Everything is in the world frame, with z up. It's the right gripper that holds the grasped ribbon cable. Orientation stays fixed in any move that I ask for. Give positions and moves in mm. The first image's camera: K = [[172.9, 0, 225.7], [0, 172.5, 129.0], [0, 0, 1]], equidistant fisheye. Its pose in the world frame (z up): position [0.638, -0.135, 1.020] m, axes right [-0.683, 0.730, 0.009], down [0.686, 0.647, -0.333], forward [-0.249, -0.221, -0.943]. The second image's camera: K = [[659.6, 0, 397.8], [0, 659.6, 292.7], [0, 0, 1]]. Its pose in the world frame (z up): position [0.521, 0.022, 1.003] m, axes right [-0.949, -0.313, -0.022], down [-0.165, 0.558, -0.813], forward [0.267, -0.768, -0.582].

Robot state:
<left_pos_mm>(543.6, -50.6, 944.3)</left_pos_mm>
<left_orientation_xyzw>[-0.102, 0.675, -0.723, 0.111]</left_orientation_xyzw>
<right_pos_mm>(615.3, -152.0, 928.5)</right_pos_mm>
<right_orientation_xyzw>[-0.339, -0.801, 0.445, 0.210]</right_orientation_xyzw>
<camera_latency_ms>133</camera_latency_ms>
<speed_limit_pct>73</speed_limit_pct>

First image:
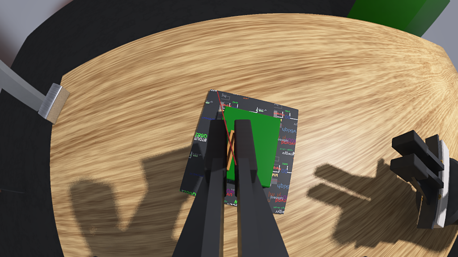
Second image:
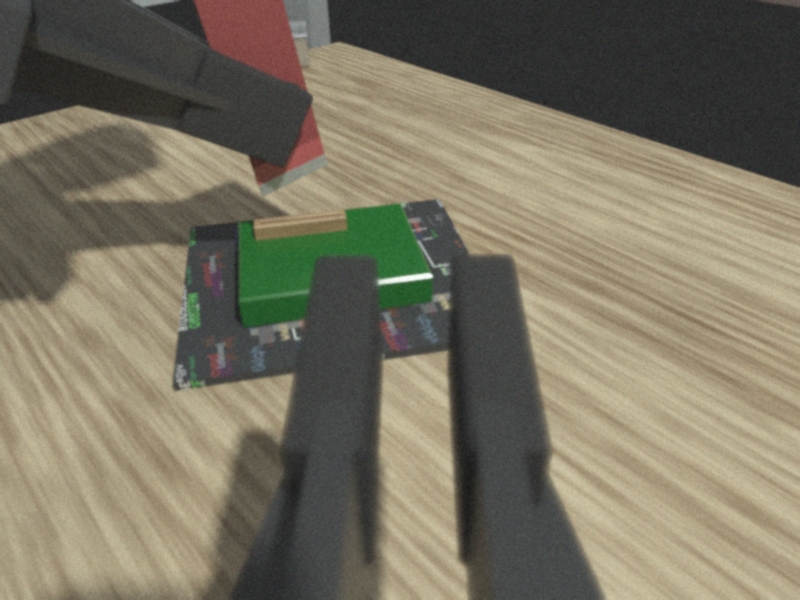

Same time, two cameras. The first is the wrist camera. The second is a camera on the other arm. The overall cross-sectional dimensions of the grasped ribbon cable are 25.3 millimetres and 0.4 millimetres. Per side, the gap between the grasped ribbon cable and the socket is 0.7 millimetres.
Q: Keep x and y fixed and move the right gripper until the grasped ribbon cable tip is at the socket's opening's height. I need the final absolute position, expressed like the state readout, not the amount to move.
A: (615.3, -152.0, 914.9)
